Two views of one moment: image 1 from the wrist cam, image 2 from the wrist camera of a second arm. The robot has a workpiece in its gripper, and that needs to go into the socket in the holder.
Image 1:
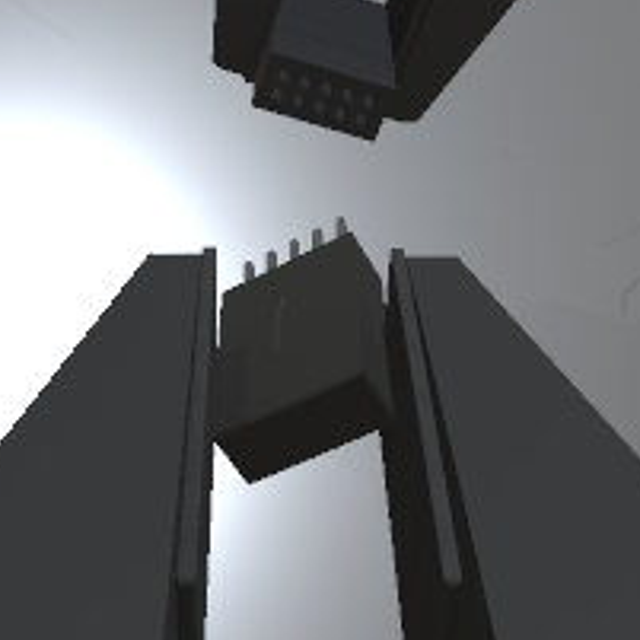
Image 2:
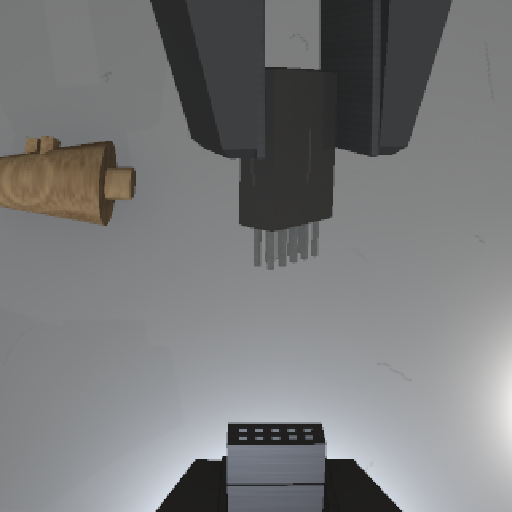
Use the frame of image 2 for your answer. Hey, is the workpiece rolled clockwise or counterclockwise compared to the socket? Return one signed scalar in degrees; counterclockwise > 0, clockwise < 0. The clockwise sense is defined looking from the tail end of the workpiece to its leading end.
48
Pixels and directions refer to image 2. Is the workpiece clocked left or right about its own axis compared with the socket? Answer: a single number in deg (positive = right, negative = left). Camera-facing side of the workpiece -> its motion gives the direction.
48
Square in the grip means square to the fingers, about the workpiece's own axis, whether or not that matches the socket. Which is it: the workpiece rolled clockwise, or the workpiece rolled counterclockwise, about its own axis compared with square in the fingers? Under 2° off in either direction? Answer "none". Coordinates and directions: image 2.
counterclockwise
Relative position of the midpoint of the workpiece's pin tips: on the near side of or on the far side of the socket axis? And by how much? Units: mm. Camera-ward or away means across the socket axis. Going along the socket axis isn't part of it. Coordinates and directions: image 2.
far side, 3.7 mm
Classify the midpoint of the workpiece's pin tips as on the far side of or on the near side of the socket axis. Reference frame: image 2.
far side
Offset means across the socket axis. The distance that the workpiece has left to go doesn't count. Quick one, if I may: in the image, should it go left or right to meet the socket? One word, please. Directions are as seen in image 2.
left
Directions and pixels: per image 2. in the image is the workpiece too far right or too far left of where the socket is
too far right
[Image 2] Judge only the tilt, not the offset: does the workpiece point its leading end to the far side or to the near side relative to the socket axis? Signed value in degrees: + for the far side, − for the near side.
4
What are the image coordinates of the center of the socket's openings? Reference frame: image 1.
(323, 98)
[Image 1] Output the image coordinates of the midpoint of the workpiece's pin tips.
(300, 252)
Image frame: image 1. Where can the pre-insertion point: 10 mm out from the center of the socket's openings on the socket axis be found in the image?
(324, 142)
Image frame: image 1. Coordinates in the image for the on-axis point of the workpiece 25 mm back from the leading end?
(303, 410)
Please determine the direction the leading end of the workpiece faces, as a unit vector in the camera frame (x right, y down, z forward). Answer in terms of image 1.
[0.02, -0.37, 0.93]
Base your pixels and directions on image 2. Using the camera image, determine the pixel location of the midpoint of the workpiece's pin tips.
(286, 260)
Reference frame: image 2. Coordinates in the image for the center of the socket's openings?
(275, 433)
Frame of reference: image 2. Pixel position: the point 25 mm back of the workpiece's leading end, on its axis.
(290, 87)
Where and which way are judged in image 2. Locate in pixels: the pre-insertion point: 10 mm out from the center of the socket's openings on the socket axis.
(277, 373)
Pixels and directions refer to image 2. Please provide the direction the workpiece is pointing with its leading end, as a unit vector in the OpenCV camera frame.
[-0.01, 0.91, 0.41]
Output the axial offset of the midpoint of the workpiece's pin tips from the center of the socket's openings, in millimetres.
26.2 mm
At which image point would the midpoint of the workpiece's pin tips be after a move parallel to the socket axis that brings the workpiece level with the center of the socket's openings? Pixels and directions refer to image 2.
(283, 423)
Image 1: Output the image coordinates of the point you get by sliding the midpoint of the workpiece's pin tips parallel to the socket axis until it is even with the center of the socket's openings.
(302, 120)
